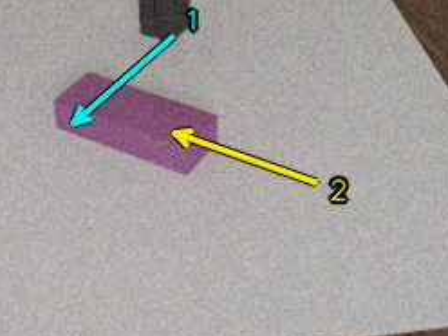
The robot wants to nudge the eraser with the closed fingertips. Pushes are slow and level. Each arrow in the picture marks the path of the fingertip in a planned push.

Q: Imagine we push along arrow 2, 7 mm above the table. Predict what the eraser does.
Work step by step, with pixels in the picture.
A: The push goes from (315, 182) to (175, 133).
In the picture, it goes mostly left.
The center of mass is at (135, 121).
The push's line passes through the center of mass.
Pushing left, through the center of mass, slides it with almost no turn.
Answer: It slides along with almost no turn.
